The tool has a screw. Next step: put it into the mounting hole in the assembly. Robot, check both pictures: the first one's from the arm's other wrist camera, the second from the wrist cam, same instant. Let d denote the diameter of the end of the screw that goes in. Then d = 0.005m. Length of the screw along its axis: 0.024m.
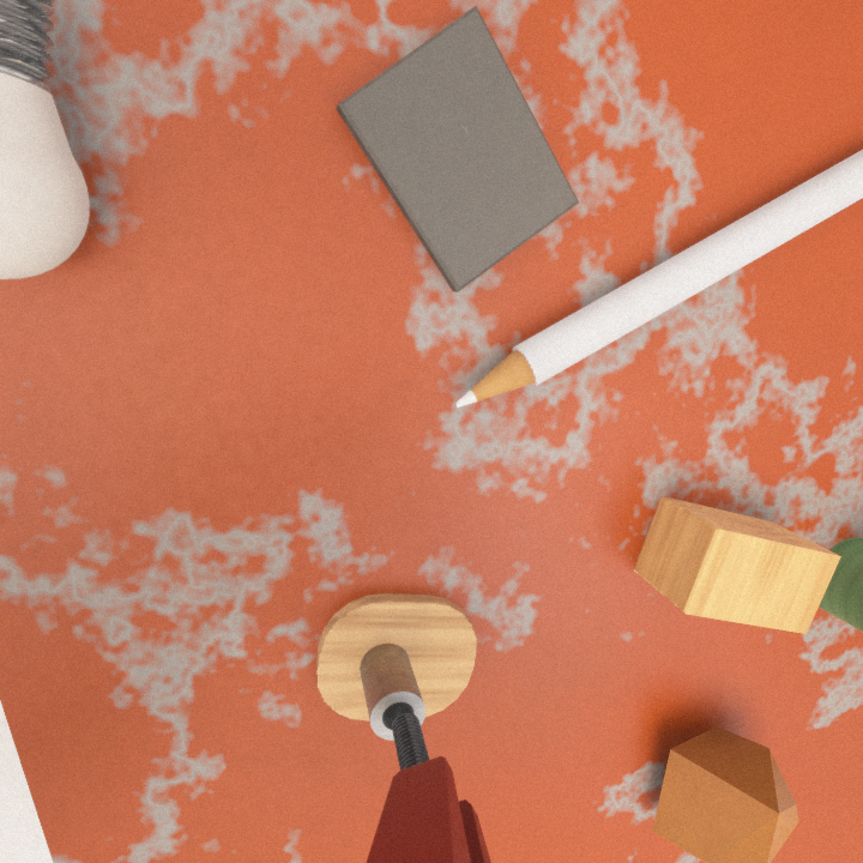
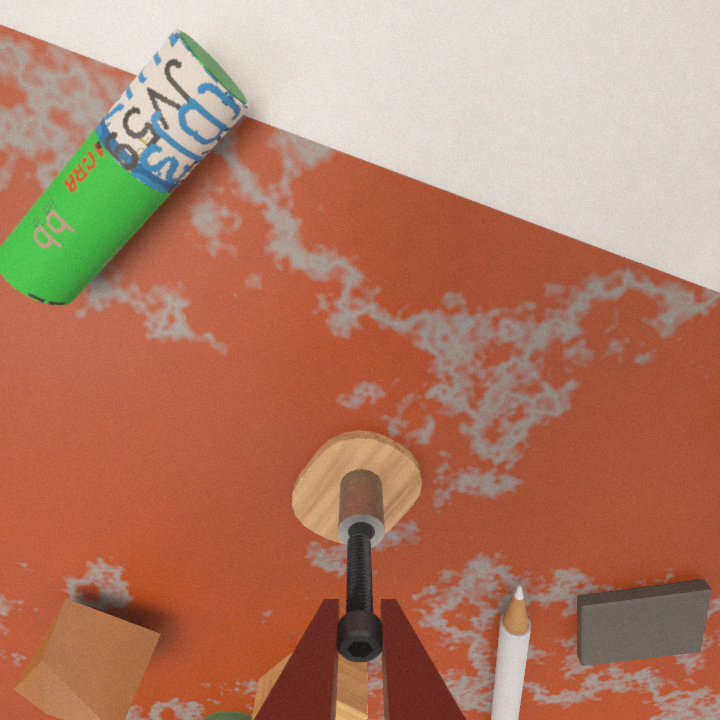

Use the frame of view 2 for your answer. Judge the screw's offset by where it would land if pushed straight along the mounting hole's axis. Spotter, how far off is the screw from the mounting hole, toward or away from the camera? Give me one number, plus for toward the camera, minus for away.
-0.7 mm

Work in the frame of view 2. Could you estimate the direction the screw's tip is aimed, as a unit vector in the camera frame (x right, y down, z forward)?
[-0.01, -0.42, 0.91]

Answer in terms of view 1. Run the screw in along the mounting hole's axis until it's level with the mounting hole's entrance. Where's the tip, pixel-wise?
(403, 716)

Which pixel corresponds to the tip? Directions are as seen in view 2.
(358, 541)

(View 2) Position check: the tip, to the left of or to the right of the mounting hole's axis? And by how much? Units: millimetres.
left, 0.5 mm

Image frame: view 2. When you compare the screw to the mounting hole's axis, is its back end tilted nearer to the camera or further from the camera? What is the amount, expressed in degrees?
nearer, 2 degrees

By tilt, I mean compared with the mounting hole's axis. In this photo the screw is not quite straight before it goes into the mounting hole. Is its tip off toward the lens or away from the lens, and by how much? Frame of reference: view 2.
Away from the lens, 2°

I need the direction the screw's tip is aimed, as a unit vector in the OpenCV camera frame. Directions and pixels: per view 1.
[-0.21, -0.25, 0.94]

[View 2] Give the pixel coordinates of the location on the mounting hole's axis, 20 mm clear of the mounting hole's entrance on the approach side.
(362, 617)

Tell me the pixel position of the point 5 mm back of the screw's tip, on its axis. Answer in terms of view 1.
(410, 745)

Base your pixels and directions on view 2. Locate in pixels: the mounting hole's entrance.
(361, 532)

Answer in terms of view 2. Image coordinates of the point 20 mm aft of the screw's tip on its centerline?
(359, 628)

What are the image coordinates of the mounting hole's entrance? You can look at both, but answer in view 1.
(398, 716)

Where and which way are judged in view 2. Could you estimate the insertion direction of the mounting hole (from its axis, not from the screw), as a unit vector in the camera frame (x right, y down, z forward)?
[0.00, -0.44, 0.90]

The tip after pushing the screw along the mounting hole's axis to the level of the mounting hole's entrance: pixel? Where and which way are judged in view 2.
(358, 534)

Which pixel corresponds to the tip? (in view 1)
(405, 723)

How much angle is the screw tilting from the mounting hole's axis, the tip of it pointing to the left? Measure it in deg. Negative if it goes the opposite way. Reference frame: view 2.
0
